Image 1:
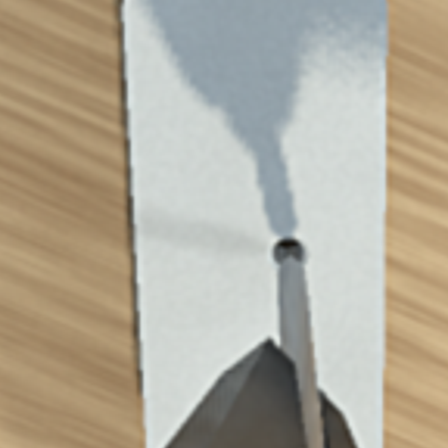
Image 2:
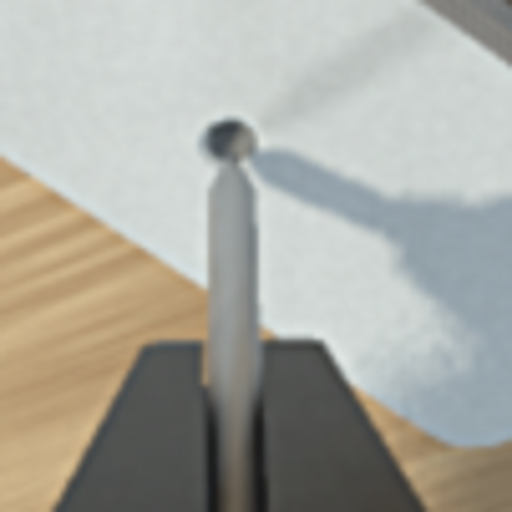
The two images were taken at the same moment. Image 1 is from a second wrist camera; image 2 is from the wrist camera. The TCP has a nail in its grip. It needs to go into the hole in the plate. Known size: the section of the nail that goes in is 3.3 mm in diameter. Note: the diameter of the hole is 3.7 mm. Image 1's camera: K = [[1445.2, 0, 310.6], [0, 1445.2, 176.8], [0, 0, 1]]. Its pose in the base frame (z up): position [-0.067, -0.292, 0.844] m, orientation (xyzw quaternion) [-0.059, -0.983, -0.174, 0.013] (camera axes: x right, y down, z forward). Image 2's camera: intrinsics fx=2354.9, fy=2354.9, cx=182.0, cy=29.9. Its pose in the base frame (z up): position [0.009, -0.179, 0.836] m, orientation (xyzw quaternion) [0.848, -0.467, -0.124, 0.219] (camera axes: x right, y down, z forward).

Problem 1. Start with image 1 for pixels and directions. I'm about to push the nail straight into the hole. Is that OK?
Yes. It's lined up and straight, so push it straight in.
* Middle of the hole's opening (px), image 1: (288, 254)
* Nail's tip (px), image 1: (289, 257)
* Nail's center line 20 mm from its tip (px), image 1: (296, 337)
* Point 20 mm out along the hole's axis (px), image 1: (294, 331)
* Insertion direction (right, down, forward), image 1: [-0.04, -0.34, 0.94]
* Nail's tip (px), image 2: (231, 155)
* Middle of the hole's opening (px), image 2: (231, 145)
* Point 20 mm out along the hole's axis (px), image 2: (235, 310)
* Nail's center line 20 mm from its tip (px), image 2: (234, 322)
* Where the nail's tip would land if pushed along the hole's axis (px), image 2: (231, 147)
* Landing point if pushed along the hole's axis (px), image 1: (289, 253)

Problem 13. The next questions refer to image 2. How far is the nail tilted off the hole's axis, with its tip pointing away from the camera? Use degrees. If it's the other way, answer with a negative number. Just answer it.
0
